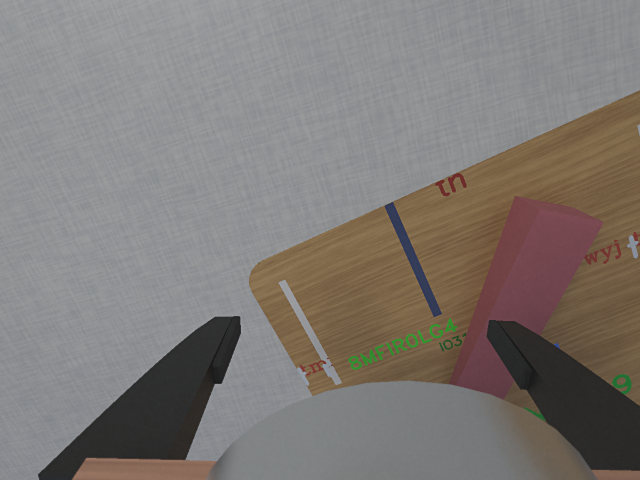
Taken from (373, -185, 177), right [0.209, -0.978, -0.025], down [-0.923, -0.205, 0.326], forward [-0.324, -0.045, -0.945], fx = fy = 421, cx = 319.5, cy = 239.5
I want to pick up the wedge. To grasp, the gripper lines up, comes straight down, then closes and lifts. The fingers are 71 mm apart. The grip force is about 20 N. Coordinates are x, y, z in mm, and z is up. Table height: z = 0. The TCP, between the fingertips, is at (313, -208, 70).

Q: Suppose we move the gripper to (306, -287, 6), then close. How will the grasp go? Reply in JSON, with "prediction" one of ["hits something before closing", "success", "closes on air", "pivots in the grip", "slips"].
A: {"prediction": "success"}

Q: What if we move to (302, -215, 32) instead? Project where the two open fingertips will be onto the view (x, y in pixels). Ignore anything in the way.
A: (274, 300) and (459, 303)

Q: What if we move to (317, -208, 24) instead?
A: (266, 255) and (448, 257)

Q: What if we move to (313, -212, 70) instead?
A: (254, 326) and (500, 330)
